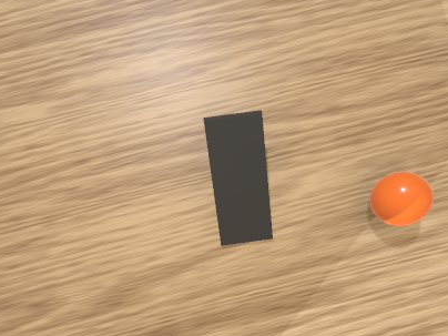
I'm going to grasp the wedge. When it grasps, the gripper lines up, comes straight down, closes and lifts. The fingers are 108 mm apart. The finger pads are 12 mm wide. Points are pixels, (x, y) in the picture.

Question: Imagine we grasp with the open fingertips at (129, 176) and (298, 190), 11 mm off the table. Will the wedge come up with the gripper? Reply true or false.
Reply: true
